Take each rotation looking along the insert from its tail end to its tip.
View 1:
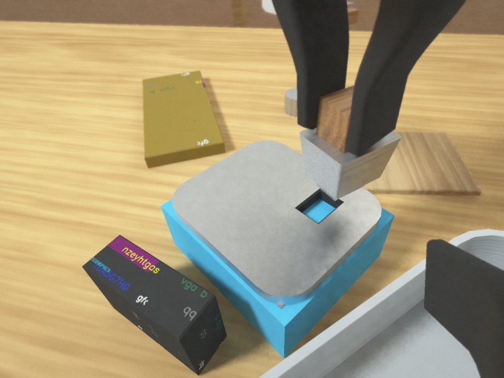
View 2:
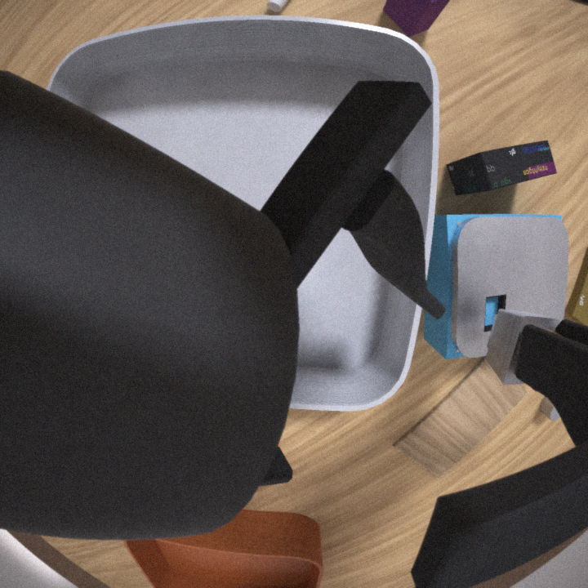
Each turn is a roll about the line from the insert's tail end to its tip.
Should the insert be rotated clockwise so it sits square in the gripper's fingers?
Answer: No

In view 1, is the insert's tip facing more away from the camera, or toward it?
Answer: Away

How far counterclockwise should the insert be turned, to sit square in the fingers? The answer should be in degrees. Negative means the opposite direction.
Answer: 8
